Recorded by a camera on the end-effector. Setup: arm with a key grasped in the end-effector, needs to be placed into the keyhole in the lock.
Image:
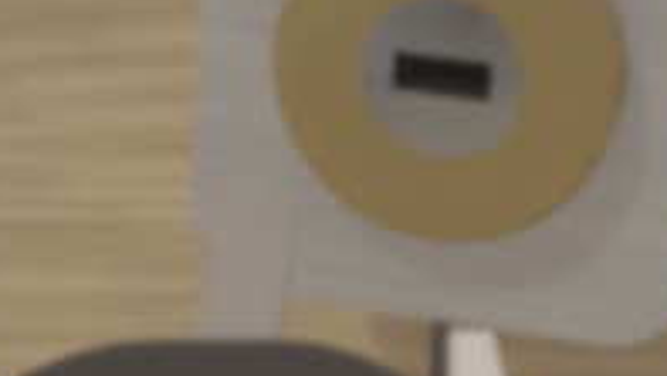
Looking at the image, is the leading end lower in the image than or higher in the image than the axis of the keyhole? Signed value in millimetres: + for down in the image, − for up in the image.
6.5

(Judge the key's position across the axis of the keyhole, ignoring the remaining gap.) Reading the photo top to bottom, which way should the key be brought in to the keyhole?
Toward the top

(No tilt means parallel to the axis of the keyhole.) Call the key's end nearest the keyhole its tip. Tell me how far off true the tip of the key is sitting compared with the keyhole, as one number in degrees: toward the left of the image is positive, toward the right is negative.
12°

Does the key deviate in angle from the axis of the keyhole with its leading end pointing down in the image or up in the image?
up

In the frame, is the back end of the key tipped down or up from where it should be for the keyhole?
down

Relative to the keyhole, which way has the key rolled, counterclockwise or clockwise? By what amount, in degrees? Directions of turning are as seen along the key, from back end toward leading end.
3° counterclockwise

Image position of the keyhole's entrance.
(441, 76)

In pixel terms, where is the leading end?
(250, 188)

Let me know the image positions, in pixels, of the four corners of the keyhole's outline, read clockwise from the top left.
(393, 49), (493, 62), (490, 102), (390, 89)

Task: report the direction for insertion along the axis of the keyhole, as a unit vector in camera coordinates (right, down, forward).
[0.21, -0.16, 0.97]

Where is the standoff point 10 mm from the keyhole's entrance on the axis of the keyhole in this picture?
(414, 117)

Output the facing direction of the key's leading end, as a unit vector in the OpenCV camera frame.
[-0.01, -0.22, 0.98]

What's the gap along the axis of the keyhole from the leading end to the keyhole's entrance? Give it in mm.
10.7 mm

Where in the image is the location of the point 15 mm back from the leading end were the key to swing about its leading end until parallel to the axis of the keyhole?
(189, 265)

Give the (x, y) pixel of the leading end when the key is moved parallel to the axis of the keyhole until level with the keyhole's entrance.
(288, 141)
